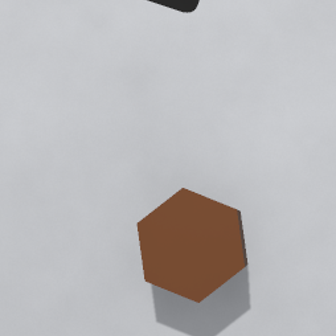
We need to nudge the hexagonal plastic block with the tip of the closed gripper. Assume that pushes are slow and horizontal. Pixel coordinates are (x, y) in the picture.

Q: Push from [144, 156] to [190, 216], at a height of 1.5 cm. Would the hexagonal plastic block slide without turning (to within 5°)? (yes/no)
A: no
